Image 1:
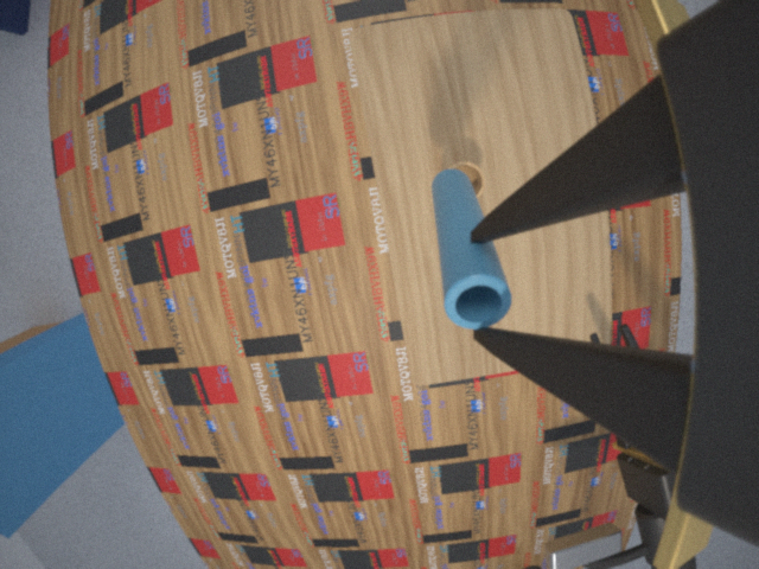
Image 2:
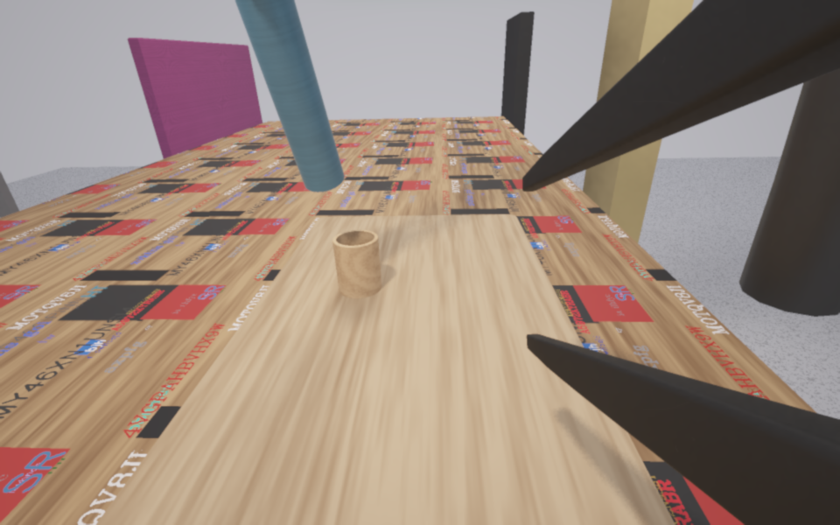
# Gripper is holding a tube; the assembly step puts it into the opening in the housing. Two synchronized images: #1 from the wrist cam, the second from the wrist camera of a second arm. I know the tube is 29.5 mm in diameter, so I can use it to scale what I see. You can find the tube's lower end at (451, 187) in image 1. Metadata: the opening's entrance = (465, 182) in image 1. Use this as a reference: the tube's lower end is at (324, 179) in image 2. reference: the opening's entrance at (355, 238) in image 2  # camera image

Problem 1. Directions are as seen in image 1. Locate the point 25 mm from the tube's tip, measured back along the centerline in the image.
(454, 200)
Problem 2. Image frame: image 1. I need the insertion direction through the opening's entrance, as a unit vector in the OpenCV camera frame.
[0.08, -0.26, 0.96]
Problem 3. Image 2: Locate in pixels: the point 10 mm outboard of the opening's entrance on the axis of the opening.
(354, 225)
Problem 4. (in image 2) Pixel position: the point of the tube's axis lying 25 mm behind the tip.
(314, 149)
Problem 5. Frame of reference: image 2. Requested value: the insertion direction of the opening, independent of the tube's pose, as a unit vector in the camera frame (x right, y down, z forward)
[0.03, 0.89, 0.45]
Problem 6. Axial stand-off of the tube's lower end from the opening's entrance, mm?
46.7 mm
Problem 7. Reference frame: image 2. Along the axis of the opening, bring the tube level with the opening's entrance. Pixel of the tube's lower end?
(332, 239)
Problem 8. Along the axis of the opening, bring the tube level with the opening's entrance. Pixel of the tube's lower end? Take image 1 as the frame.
(445, 187)
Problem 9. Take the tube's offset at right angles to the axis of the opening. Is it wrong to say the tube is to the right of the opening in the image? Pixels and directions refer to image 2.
Yes
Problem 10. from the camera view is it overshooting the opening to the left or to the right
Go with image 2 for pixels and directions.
to the left
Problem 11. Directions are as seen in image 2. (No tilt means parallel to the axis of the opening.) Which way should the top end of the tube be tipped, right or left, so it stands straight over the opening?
It should be tipped right.
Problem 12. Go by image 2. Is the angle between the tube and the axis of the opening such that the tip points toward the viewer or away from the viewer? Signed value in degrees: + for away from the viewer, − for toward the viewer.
18.8
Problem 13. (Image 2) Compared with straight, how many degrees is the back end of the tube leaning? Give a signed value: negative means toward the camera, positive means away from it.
-18.8°
